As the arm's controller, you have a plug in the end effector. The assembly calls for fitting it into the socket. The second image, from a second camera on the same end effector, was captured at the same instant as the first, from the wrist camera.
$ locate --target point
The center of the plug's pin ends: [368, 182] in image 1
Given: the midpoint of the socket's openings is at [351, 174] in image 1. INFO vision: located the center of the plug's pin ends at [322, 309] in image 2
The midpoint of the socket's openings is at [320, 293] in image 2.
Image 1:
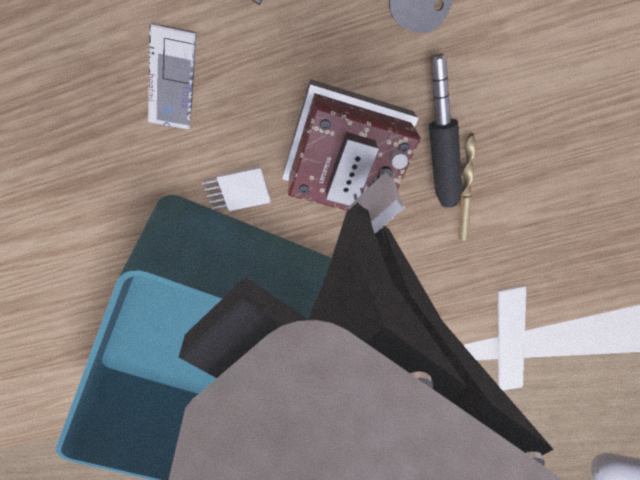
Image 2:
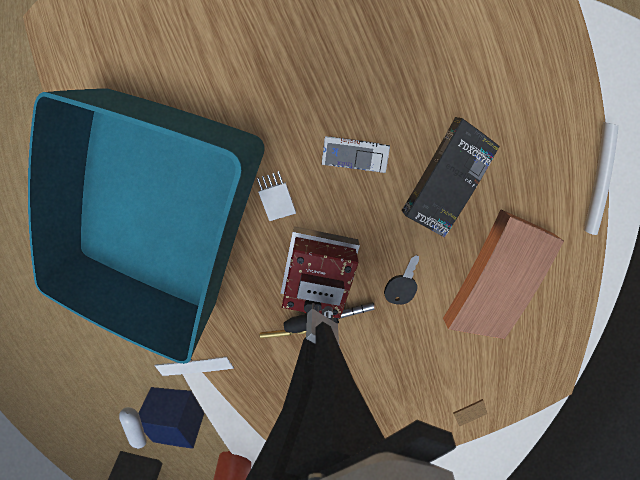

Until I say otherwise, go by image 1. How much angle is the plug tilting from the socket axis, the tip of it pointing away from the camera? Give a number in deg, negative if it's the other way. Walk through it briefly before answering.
If it were straight, the plug would be seen about 27° from end-on
It's seen about 27° from end-on
Its tail end leans 27 - 27 = 0°
Answer: 0

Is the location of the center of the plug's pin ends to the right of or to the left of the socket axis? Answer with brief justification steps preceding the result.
Tip at [368, 182], socket at [351, 174]
Gap along the axis ≈ 9.0 mm
Pushed straight in, it lands at [365, 172]
Its miss has a component of 13.6 px to the right
Scale that way ≈ 2.53 px/mm
Offset = 13.6 / 2.53 = 5.4 mm
Answer: right

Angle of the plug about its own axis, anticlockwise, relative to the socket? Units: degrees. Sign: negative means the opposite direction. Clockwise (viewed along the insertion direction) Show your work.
Across its tip, its midline runs from [353, 196] to [382, 169]
Matched to the socket, that would run from [361, 199] to [375, 165]
So it's rolled about 26° clockwise
Answer: -26
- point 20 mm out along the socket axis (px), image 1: [357, 198]
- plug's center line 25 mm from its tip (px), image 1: [377, 215]
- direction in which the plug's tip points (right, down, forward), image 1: [-0.04, -0.54, 0.84]
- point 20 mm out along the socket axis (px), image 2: [320, 314]
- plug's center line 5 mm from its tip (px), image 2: [322, 315]
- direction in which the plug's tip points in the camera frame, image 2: [0.03, -0.40, 0.92]
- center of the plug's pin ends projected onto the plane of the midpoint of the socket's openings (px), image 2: [322, 300]
